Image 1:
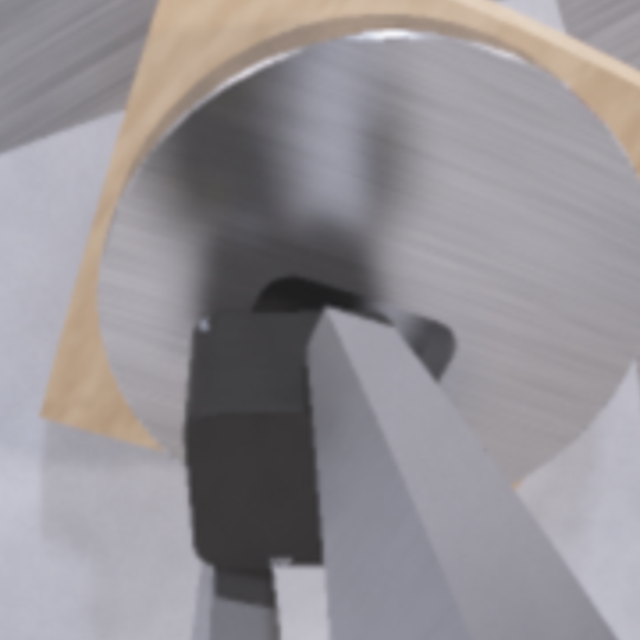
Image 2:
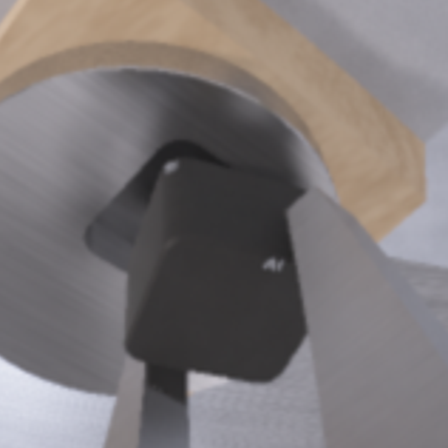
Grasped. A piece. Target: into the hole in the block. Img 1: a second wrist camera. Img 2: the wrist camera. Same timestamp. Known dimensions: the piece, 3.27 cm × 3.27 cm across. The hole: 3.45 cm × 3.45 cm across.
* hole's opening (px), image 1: (330, 383)
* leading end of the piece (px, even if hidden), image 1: (293, 393)
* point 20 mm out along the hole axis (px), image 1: (341, 463)
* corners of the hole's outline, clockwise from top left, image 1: (269, 266), (468, 331), (379, 480), (200, 432)
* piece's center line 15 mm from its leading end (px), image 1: (297, 452)
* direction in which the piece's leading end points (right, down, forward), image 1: [0.06, -0.58, 0.81]
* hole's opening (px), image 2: (188, 231)
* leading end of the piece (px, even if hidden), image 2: (219, 234)
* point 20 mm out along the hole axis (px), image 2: (192, 298)
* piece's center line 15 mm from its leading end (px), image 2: (224, 283)
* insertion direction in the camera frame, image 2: [0.01, -0.61, 0.80]
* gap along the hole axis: 1 mm
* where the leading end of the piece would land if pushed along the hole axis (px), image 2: (219, 233)
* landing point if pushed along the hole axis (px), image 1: (293, 391)
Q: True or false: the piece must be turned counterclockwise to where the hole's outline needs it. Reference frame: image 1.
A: False
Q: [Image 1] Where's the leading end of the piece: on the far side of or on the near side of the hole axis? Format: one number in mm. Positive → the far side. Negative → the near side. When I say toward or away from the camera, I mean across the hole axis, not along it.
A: 1
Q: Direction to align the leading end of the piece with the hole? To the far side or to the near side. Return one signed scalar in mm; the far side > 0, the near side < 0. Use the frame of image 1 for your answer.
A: -1
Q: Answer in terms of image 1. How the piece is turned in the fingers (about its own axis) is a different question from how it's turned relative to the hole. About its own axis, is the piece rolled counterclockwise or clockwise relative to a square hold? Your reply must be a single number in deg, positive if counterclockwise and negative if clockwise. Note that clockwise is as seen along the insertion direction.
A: 21
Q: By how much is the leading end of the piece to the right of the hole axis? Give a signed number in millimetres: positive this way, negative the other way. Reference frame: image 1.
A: -6
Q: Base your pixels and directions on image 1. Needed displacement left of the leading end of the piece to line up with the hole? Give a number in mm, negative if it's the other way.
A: -6
